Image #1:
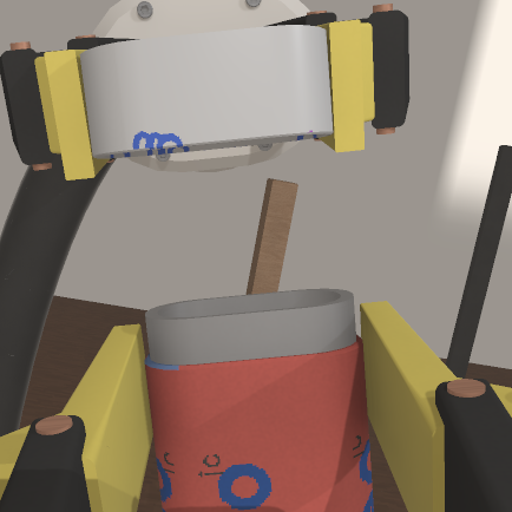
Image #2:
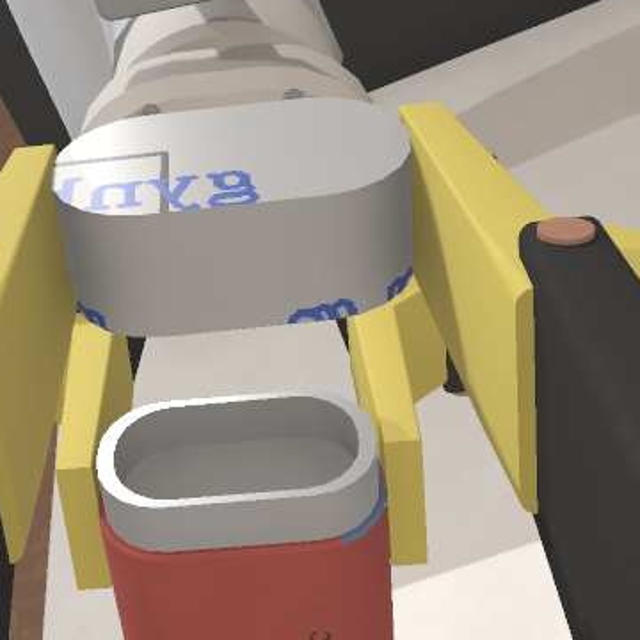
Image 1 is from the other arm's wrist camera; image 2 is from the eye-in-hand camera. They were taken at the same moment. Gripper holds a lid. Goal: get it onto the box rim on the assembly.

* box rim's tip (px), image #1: (248, 303)
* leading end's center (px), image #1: (213, 146)
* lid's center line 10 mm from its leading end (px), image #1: (207, 88)
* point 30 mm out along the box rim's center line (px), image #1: (233, 138)
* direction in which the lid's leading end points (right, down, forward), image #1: [0.10, 0.98, 0.18]
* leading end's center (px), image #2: (242, 270)
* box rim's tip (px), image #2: (235, 445)
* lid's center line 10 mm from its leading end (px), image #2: (234, 202)
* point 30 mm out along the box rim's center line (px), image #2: (211, 267)
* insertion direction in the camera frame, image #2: [0.12, 0.88, 0.46]
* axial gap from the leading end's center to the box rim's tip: 29.0 mm
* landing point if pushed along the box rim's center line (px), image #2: (261, 442)
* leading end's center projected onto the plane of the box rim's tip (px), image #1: (228, 305)
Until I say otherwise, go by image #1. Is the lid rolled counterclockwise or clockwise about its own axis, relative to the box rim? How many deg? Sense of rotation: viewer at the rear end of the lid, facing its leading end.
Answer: 1 degree counterclockwise
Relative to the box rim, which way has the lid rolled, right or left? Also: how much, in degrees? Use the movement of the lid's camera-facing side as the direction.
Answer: 1 degree right
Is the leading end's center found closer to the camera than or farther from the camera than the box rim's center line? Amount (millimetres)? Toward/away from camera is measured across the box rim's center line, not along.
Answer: 0.1 mm closer
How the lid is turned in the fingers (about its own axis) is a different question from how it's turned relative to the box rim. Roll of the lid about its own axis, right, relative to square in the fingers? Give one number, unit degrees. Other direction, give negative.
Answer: -1
